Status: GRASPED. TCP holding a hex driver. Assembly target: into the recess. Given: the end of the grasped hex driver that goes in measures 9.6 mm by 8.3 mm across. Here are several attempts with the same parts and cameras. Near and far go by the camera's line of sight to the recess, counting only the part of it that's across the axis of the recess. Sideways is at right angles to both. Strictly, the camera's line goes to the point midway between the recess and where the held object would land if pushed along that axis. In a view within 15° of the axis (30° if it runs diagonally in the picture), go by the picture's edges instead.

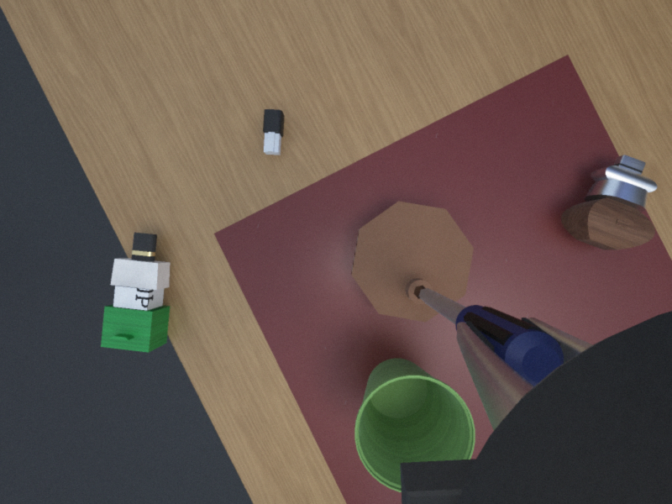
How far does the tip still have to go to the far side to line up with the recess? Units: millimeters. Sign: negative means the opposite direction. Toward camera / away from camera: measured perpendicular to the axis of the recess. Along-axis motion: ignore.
-0.1
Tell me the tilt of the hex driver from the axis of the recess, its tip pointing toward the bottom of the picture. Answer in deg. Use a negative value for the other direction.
-0.4
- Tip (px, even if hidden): [425, 294]
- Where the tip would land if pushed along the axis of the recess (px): [420, 291]

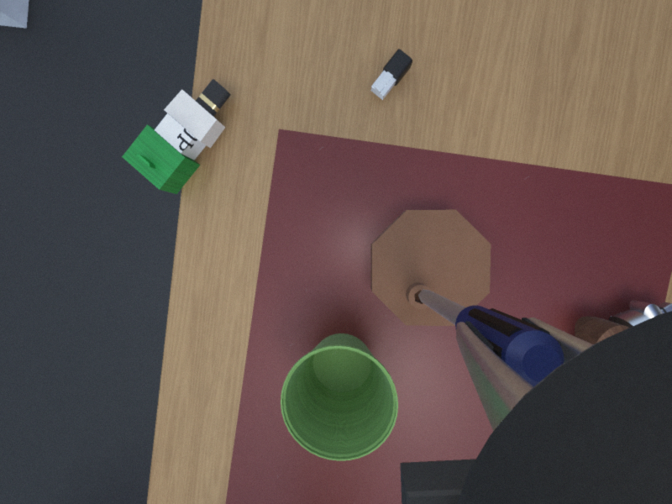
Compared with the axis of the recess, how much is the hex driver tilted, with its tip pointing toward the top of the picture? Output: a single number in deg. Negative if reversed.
-2.2
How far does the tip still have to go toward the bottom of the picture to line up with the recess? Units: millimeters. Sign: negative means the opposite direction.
3.0
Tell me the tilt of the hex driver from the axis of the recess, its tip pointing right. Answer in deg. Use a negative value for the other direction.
-1.0
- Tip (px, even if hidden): [425, 295]
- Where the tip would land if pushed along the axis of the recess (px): [421, 292]

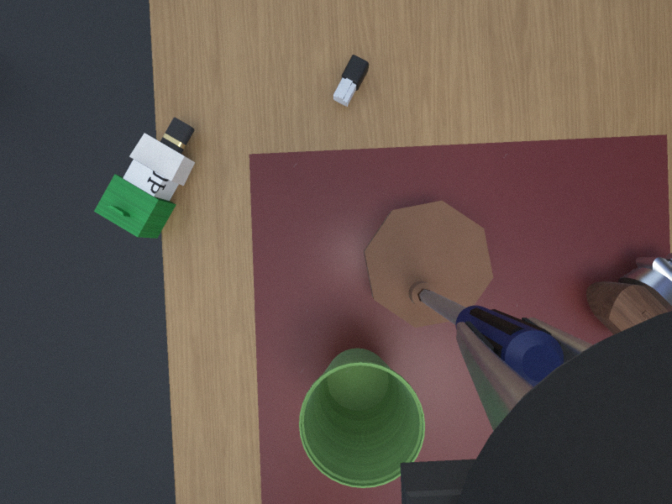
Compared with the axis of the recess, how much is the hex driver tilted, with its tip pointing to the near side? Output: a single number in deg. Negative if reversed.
-0.2
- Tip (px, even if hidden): [425, 295]
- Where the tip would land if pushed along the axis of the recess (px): [424, 295]

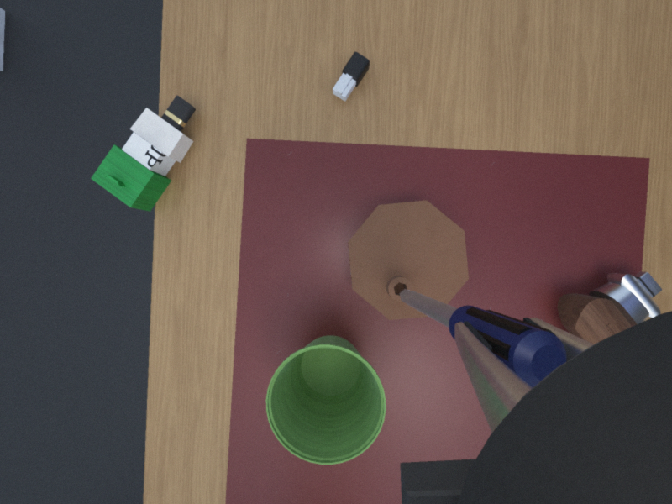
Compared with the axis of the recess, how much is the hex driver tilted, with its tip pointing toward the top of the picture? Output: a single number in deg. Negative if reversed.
0.2
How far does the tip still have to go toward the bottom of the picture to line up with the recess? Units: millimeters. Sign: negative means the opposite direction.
-2.7
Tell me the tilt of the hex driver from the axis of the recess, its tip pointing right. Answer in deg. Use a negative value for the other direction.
-7.4
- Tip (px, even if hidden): [405, 295]
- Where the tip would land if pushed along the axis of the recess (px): [402, 293]
